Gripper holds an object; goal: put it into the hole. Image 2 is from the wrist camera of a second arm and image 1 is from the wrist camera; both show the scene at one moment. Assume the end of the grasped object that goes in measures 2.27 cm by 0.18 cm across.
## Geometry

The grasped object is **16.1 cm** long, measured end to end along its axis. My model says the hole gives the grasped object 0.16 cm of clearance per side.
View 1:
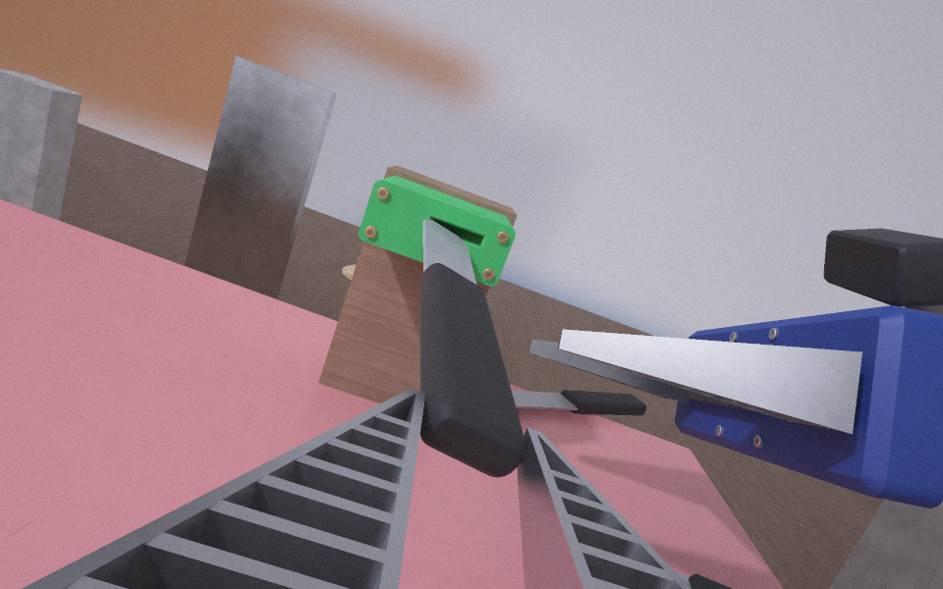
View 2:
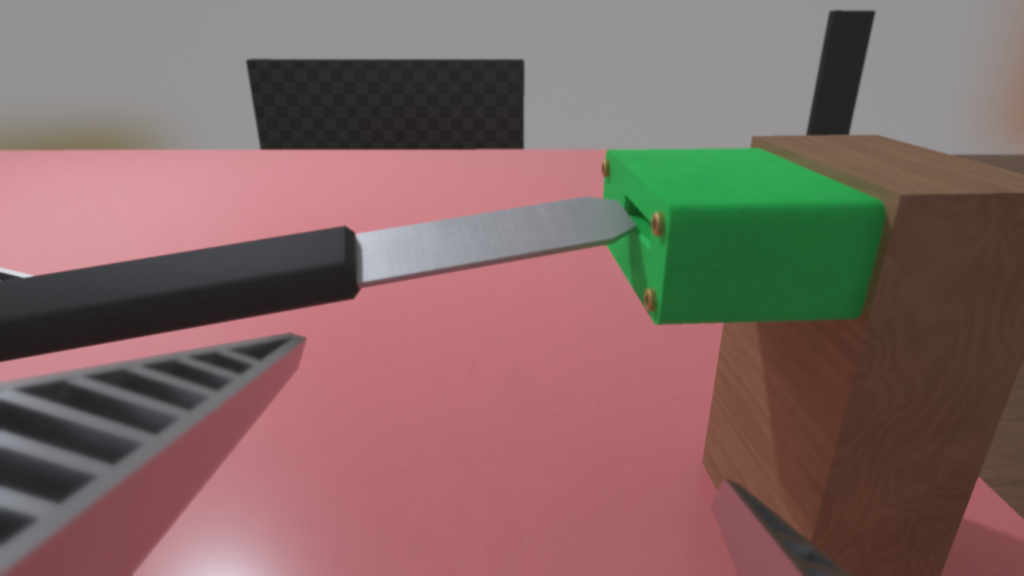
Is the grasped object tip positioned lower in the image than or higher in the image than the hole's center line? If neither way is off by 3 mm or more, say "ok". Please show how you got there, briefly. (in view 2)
Tip at (626, 214), hole at (636, 220)
Gap along the axis ≈ 1.3 mm
Pushed straight in, it lands at (631, 214)
Its miss has a component of 6.4 px toward the top of the picture
Scale that way ≈ 3.75 px/mm
Offset = 6.4 / 3.75 = 1.7 mm
Final answer: ok
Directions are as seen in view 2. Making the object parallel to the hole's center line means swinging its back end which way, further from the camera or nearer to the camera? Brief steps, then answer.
If it were straight, the object would be seen about 76° from end-on
It's seen about 71° from end-on
Its back end leans 76 - 71 = 5° nearer to the camera, so its tip points further from the camera
Final answer: Further
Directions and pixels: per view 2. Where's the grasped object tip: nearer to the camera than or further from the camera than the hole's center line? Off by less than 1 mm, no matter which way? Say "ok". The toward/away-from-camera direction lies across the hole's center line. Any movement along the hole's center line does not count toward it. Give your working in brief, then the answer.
Tip at (626, 214), hole at (636, 220)
Gap along the axis ≈ 1.3 mm
Pushed straight in, it lands at (631, 214)
Its miss has a component of 5.4 px further from the camera
Scale that way ≈ 0.96 px/mm
Offset = 5.4 / 0.96 = 5.6 mm
Final answer: Further
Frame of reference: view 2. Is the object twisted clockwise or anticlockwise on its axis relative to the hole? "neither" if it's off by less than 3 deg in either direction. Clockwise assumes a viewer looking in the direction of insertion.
Clockwise
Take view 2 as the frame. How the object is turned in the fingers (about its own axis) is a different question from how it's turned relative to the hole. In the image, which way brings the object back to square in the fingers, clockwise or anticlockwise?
anticlockwise
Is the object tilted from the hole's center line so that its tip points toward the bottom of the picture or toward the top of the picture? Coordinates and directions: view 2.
Up
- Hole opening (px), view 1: (456, 232)
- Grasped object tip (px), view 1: (444, 228)
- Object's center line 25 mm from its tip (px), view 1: (446, 245)
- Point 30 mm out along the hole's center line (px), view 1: (454, 242)
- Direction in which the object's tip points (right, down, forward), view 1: [-0.08, -0.39, 0.92]
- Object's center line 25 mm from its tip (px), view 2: (537, 229)
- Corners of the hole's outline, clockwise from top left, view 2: (625, 198), (650, 226), (648, 245), (624, 215)
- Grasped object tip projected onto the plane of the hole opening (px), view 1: (444, 228)
